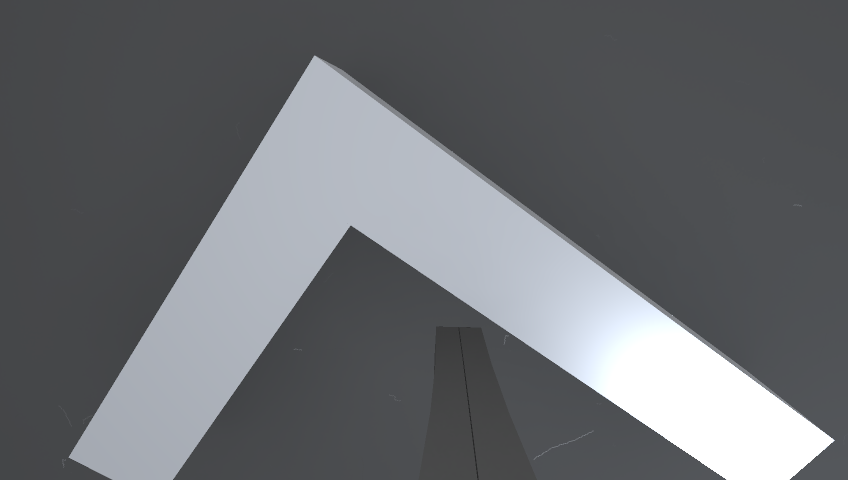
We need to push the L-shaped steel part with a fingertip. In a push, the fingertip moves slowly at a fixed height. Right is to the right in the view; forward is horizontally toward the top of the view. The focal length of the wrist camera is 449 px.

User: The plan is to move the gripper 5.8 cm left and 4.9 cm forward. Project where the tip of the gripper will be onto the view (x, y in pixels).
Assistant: (180, 127)

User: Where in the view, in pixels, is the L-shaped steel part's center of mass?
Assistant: (430, 299)

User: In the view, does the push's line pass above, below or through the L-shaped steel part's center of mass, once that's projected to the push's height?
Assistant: Through it

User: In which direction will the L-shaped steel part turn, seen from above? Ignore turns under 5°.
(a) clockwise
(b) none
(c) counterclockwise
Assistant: b
